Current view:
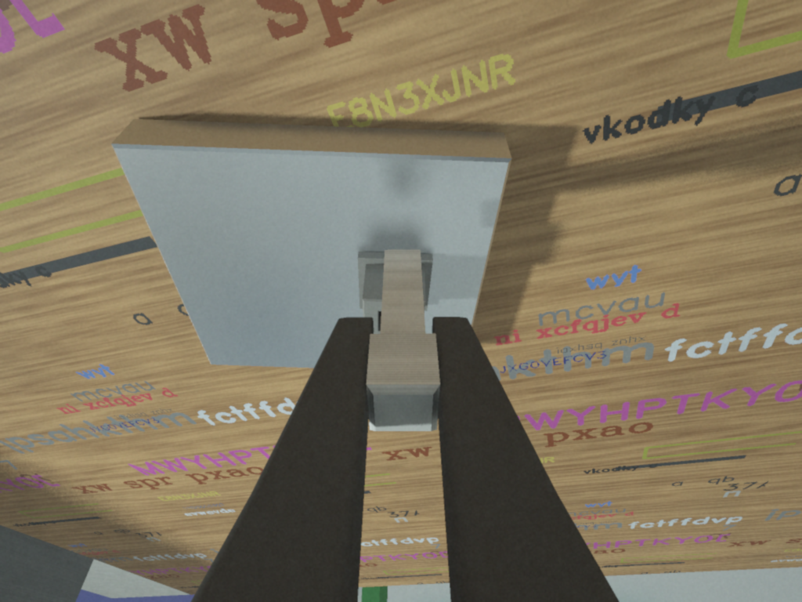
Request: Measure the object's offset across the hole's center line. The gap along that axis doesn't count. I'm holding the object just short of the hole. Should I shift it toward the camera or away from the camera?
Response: I should shift it away from the camera.
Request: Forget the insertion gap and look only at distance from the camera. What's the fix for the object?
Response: Move it away from the camera.
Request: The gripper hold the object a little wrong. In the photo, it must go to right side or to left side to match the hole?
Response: Left side
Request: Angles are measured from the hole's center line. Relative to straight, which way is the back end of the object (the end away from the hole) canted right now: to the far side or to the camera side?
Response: Camera side
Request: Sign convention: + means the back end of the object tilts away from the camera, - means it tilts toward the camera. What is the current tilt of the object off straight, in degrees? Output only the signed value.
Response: -8
